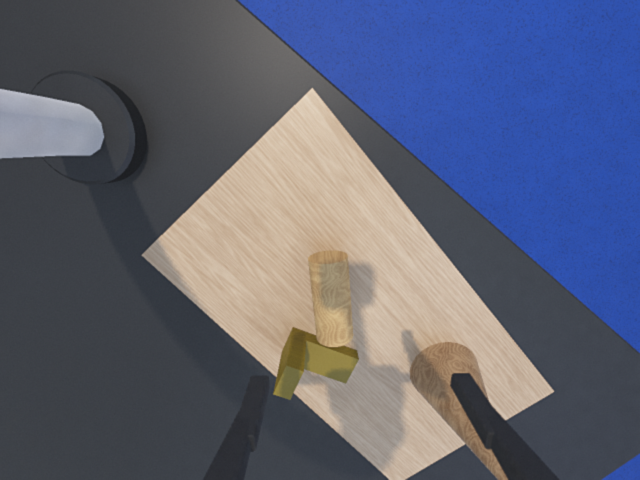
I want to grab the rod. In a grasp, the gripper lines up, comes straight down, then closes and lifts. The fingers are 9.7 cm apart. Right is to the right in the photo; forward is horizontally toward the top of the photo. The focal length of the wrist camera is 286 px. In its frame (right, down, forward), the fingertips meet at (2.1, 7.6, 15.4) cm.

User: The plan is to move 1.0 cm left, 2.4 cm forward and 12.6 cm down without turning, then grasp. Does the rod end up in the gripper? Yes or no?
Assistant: Yes

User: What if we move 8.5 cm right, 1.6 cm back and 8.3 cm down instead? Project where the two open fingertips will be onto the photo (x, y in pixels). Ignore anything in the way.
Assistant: (390, 323) and (508, 321)

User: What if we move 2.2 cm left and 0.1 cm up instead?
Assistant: (227, 383) and (409, 381)
